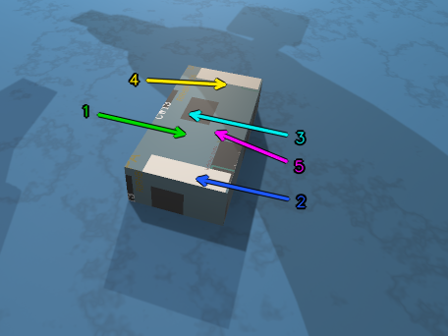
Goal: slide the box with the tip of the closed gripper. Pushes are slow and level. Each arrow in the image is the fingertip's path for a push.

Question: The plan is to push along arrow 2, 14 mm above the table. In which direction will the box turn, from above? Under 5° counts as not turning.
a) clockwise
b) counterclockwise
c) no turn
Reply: a
